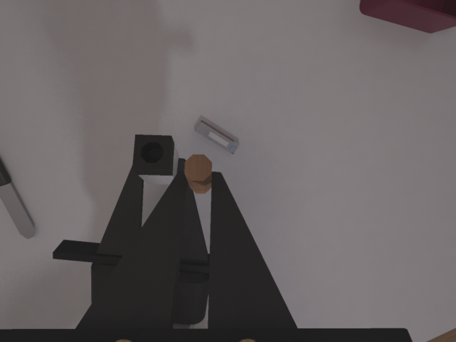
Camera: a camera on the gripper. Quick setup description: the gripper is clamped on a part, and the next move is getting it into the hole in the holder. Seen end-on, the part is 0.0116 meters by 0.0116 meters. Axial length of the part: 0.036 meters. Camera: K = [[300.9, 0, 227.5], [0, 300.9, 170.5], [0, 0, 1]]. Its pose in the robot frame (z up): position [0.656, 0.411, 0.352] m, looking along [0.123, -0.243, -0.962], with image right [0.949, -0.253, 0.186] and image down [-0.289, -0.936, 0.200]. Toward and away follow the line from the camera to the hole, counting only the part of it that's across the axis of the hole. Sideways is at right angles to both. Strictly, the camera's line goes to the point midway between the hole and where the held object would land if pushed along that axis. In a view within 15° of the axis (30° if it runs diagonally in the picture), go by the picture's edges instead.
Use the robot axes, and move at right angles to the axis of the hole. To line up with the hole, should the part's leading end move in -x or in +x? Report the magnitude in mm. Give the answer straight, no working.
-x, 20.5 mm
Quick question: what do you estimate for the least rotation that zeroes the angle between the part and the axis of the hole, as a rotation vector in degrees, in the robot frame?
[0, 0, 0]
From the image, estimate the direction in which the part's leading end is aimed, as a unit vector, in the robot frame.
[0.00, -0.44, -0.90]
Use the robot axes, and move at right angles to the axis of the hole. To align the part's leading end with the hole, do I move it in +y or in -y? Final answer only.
+y
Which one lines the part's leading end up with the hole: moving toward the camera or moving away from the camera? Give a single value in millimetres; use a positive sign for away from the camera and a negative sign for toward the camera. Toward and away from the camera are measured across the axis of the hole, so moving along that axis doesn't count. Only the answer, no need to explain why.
27.4
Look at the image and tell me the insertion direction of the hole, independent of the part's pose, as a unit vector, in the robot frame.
[0.00, -0.44, -0.90]
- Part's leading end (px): (200, 183)
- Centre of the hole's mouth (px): (152, 152)
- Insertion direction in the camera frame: [-0.06, 0.23, 0.97]
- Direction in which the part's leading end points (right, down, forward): [-0.06, 0.23, 0.97]
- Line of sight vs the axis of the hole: 19.8 degrees
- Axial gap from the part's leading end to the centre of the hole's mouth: 0.5 mm
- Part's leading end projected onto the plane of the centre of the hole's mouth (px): (200, 183)
